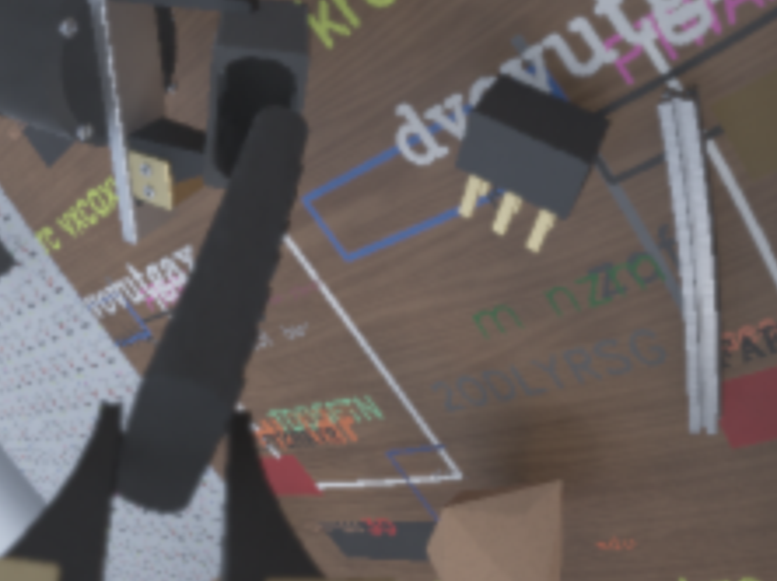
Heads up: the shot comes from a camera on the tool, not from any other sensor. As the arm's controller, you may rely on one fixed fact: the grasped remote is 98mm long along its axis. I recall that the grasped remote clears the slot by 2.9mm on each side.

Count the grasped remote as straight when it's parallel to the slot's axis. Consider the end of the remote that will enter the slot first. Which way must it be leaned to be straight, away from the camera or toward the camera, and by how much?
Toward the camera, 6°
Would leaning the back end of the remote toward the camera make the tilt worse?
Yes
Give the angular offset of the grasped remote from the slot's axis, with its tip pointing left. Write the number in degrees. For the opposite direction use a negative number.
-7
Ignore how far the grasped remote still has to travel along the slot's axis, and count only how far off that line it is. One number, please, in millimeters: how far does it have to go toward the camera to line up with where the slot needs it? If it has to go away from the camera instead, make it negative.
+5.2 mm
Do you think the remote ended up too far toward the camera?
No
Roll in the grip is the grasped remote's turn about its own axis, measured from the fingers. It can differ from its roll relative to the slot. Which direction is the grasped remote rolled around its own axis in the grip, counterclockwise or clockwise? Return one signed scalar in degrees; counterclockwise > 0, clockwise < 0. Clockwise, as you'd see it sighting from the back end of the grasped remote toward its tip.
-11
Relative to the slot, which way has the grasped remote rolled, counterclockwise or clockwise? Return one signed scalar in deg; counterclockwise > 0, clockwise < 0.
-10
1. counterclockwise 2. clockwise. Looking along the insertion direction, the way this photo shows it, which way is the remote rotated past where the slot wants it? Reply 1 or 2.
2
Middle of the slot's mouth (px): (254, 124)
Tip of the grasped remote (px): (269, 164)
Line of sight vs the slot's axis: 31°
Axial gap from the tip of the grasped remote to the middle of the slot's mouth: 9.8 mm
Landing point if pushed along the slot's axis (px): (271, 143)
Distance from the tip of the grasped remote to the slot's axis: 7.2 mm
